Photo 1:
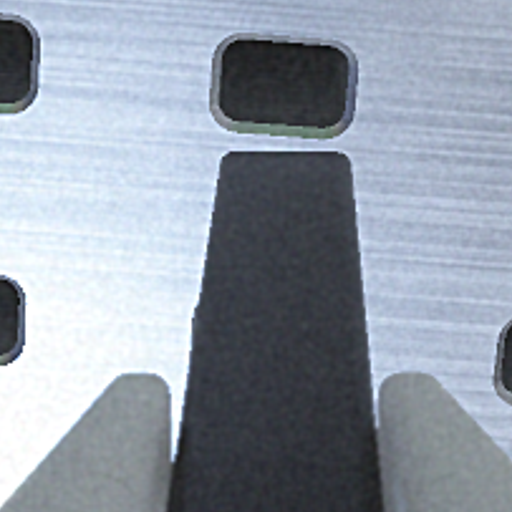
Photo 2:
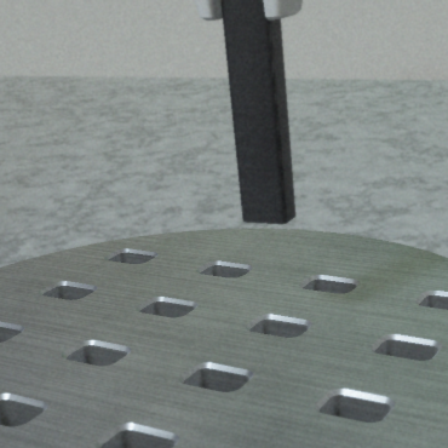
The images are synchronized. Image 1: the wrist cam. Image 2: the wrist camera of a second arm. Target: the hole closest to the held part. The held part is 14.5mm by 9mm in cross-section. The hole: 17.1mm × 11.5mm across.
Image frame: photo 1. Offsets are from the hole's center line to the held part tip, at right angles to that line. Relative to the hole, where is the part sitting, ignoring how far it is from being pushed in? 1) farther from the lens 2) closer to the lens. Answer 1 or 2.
1

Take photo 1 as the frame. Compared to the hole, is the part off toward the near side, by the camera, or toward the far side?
Toward the far side, 1.2 mm.

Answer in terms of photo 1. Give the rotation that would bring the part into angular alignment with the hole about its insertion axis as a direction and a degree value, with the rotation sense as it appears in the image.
clockwise 4.7 deg

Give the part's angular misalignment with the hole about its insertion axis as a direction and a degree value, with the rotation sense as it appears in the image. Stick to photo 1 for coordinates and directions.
anticlockwise 4.7 deg

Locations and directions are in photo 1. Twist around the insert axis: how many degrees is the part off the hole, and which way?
4.7°, counterclockwise
